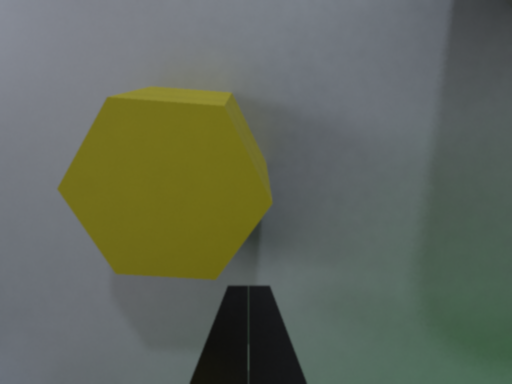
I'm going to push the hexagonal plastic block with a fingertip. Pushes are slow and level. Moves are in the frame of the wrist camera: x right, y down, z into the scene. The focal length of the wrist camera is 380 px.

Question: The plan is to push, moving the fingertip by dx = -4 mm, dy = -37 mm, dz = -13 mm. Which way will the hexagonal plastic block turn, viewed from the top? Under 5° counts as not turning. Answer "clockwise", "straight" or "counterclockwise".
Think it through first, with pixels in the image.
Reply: The push goes from [248, 296] to [235, 190].
In the image, it goes mostly up.
The center of mass is at [180, 173].
The push's line passes right of the center of mass.
Pushing up, right of the center of mass, turns it counterclockwise.
Answer: counterclockwise

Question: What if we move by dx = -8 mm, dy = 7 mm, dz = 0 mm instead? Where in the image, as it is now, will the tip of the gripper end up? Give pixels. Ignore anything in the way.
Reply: [227, 316]

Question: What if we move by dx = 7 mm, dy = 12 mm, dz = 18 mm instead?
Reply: [267, 314]
